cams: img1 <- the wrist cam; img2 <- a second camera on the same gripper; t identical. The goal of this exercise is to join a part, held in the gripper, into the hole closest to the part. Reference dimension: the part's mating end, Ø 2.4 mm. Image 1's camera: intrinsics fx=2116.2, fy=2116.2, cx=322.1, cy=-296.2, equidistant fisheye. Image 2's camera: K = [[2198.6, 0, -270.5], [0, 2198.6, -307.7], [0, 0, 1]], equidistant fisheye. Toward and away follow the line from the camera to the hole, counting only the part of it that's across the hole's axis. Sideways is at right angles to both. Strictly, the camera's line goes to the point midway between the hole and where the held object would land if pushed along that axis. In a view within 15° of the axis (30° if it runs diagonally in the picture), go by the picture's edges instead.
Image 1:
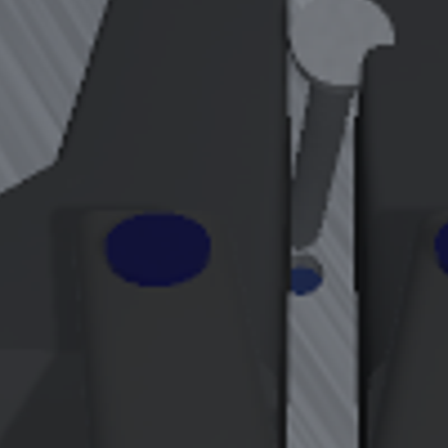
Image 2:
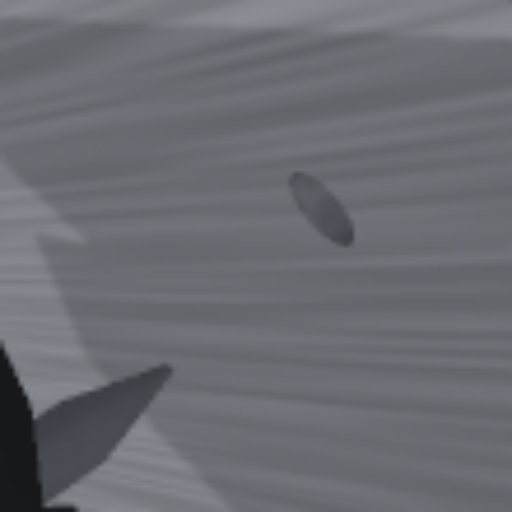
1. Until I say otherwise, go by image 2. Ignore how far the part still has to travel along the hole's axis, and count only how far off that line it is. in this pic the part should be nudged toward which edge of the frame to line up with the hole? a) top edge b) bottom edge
a
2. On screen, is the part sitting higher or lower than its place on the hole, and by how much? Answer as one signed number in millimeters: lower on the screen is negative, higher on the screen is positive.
-0.8 mm
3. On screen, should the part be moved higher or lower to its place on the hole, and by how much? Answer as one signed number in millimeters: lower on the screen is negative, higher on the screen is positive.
+0.8 mm
